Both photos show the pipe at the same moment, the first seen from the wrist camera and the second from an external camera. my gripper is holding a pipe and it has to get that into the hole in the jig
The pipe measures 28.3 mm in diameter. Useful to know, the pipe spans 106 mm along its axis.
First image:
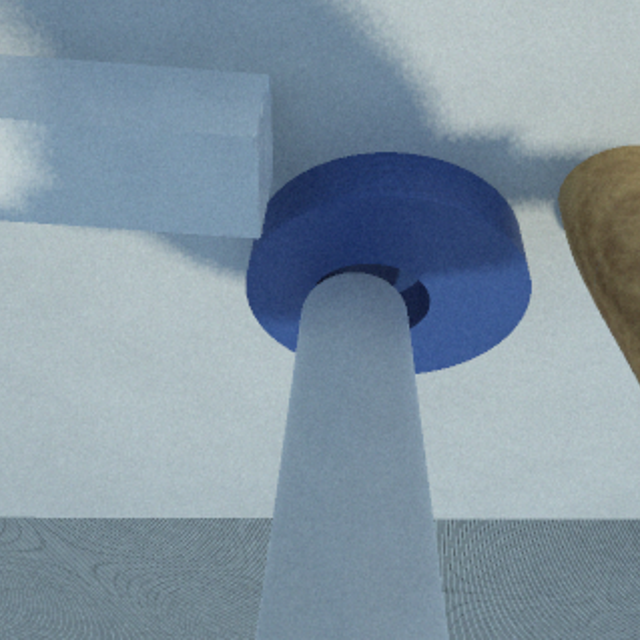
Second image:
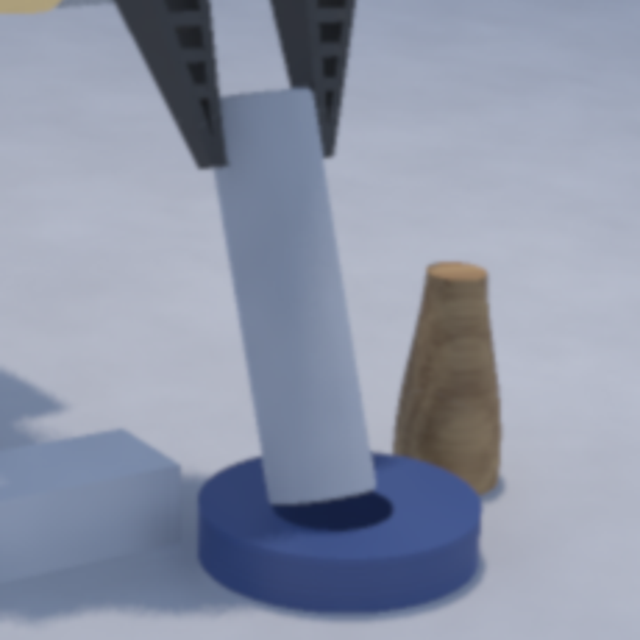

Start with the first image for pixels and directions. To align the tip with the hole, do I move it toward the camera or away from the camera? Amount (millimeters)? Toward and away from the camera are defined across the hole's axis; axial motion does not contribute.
toward, 0.6 mm
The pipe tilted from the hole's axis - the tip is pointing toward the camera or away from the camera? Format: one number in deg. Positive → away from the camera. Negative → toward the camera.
20
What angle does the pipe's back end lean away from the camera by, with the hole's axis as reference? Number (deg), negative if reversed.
-20
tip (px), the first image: (354, 318)
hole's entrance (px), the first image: (370, 302)
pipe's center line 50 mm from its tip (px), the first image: (353, 469)
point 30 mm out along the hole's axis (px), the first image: (367, 406)
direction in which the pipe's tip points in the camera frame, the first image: [0.00, -0.35, 0.94]
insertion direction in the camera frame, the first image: [0.03, -0.65, 0.76]
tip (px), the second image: (323, 494)
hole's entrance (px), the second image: (333, 506)
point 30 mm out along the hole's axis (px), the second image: (336, 404)
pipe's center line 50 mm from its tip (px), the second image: (292, 309)
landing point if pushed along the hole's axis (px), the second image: (322, 510)
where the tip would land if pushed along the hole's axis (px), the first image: (355, 303)
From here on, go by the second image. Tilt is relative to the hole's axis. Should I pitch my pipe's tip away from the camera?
Yes.
